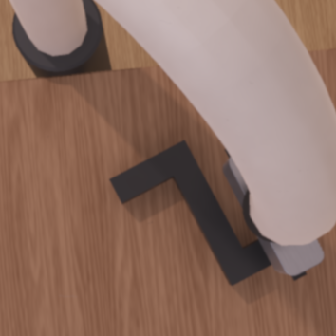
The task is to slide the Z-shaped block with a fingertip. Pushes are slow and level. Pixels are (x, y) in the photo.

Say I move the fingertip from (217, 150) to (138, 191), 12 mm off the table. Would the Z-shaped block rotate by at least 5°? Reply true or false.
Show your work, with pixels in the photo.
In the photo, it goes mostly left.
The center of mass is at (207, 212).
The push's line passes above the center of mass.
Pushing left, above the center of mass, turns it counterclockwise.
Answer: true
